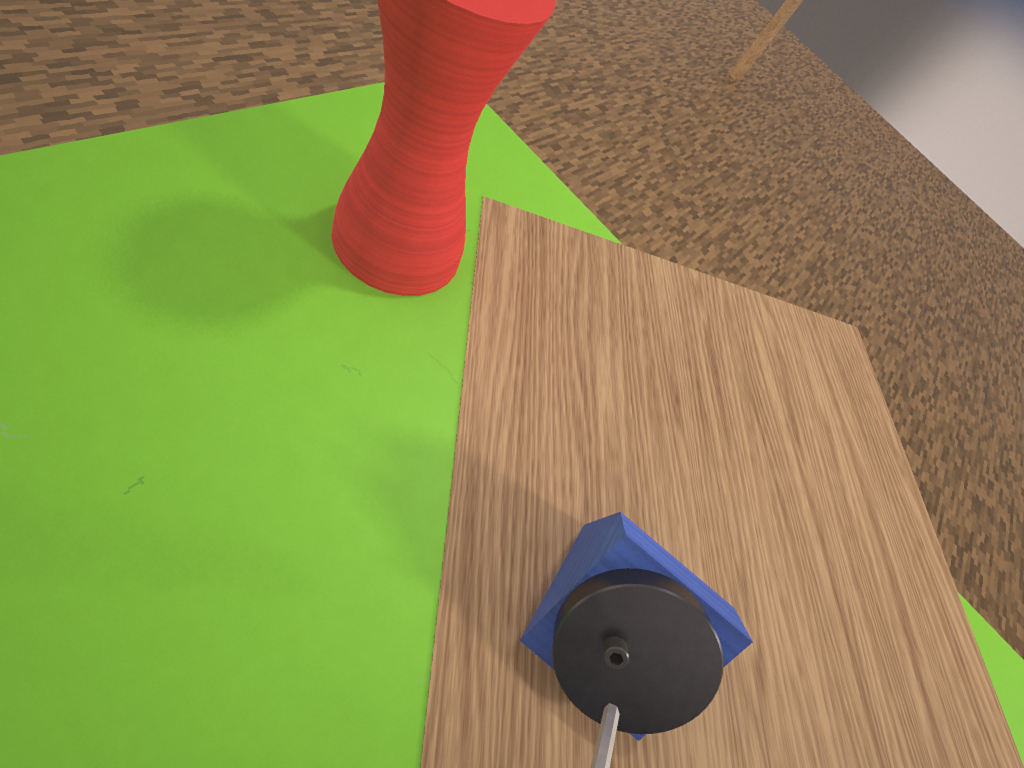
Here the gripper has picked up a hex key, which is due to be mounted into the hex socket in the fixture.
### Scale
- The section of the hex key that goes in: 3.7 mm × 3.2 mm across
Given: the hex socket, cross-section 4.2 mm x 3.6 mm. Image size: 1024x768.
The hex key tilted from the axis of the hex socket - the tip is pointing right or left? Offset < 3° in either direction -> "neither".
Right
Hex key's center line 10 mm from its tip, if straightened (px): [615, 747]
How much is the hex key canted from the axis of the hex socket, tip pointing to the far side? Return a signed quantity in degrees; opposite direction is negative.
+11.8
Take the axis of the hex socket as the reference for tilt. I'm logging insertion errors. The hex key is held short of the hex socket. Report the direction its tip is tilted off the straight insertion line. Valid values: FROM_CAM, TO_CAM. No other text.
FROM_CAM
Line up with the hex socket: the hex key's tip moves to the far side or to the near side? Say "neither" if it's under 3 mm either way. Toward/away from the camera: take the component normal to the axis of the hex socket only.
neither
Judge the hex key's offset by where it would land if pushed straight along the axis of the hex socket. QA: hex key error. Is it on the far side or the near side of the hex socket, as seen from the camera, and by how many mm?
Far side, 0.8 mm
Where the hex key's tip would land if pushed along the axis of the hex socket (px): [607, 661]
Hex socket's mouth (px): [616, 659]
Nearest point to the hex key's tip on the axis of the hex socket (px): [622, 707]
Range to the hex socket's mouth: 15.5 cm
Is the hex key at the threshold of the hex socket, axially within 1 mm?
No
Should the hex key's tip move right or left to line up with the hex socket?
Right
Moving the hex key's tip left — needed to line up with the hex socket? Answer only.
No
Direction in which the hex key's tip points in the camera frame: [0.34, 0.03, 0.94]
